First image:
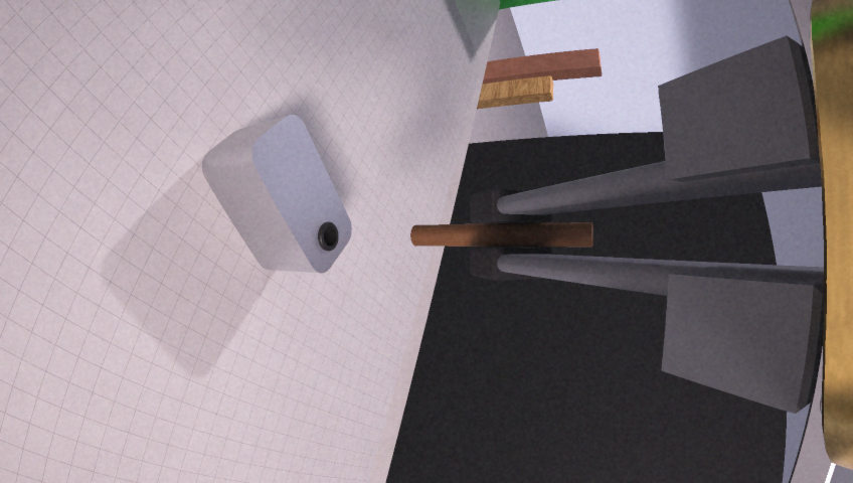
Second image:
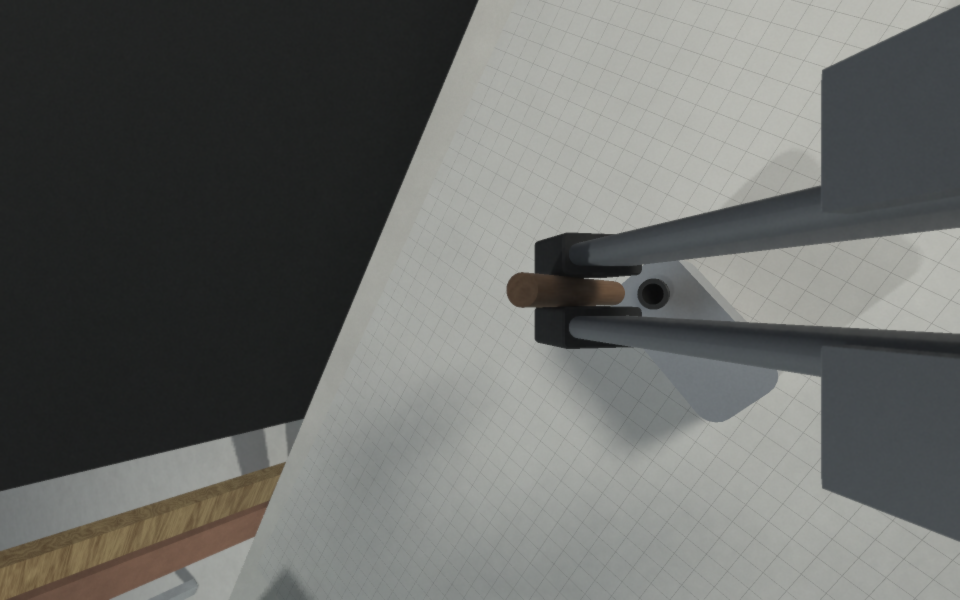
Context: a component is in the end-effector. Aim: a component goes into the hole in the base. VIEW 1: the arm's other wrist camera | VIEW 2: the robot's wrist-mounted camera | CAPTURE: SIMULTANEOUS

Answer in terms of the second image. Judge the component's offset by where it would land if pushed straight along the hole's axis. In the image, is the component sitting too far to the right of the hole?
No
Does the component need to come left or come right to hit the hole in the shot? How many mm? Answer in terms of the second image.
Right, 3.4 mm
